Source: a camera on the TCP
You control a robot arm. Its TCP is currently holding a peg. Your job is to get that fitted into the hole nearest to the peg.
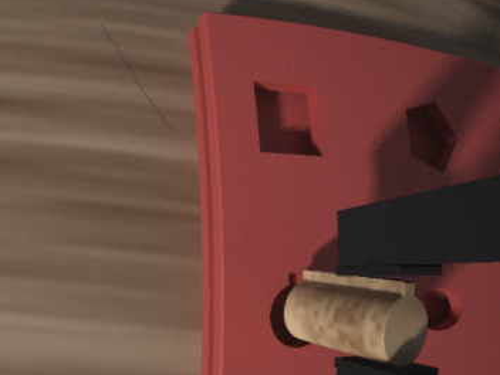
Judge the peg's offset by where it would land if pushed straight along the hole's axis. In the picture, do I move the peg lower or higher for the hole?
Move it lower in the picture.

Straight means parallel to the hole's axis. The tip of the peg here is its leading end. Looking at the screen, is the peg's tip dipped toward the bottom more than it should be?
No

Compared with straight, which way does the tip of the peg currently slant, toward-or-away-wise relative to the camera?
Toward the camera

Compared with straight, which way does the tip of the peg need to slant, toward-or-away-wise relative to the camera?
Away from the camera
